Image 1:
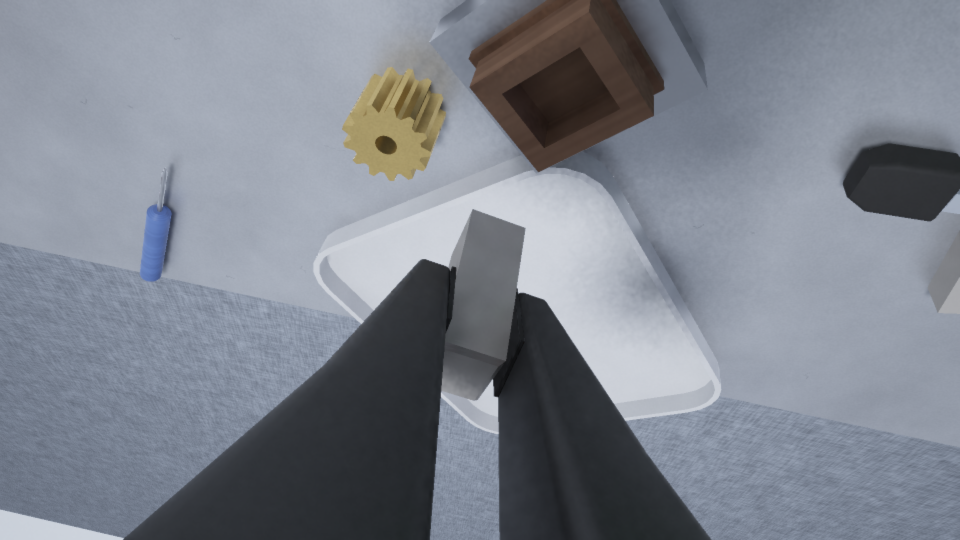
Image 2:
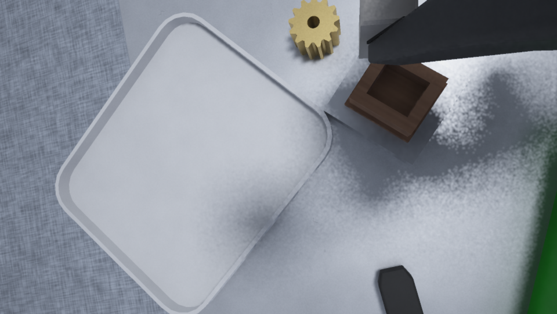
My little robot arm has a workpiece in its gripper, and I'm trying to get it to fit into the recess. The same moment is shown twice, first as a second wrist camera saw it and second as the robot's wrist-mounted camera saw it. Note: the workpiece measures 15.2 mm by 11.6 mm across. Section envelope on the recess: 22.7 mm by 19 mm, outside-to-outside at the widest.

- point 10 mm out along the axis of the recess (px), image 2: (400, 83)
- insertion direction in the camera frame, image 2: [0.21, 0.03, 0.98]
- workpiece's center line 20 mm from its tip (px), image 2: (384, 21)
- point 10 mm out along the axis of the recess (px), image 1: (556, 124)
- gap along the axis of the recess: 42.7 mm
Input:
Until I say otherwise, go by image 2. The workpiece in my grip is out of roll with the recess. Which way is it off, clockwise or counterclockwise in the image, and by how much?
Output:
Counterclockwise, by 33°.
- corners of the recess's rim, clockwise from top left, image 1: (501, 93), (579, 47), (620, 109), (544, 148)
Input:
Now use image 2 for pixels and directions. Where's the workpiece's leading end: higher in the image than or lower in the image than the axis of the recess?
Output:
higher
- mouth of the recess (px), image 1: (560, 101)
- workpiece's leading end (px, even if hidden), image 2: (379, 42)
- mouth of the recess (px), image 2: (397, 88)
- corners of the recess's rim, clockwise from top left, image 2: (388, 59), (430, 82), (407, 117), (366, 93)
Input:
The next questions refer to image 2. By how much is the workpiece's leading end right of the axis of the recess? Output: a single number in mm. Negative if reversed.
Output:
-11.2
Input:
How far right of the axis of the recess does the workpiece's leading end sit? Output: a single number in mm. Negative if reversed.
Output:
-11.2
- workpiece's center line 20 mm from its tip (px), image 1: (472, 312)
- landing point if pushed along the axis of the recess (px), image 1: (516, 125)
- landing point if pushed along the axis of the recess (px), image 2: (373, 73)
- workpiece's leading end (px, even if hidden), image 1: (487, 238)
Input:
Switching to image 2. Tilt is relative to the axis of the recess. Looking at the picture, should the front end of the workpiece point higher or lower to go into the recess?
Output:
lower
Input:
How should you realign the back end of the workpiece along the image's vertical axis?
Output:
Tilt it up
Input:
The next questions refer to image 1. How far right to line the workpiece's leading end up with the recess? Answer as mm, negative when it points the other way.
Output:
9.8
